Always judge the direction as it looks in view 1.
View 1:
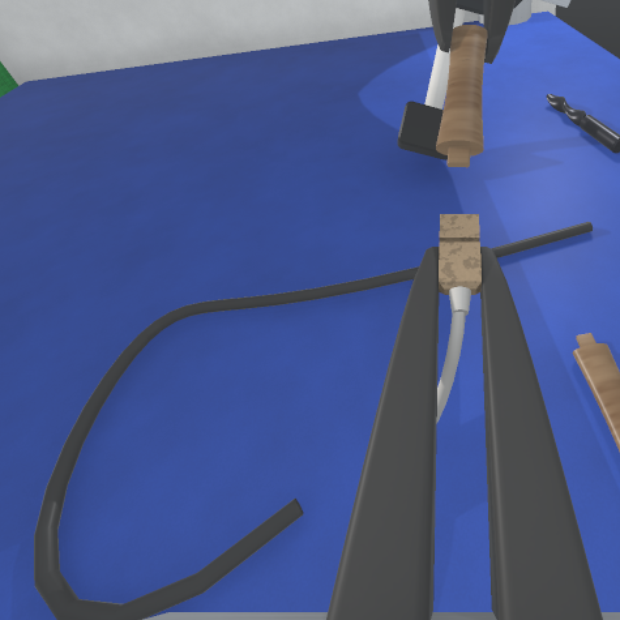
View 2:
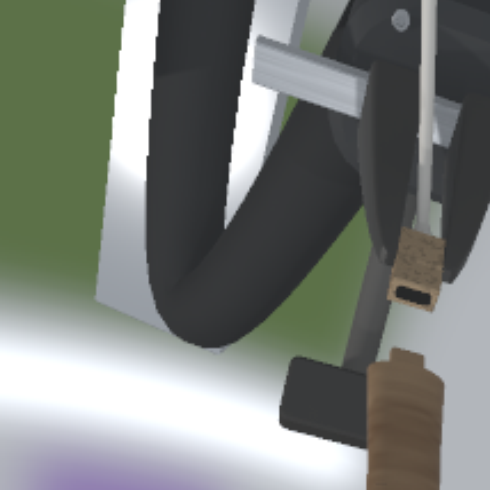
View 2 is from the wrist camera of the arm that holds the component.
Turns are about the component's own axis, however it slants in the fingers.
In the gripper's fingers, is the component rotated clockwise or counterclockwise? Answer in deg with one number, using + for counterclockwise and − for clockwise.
+16
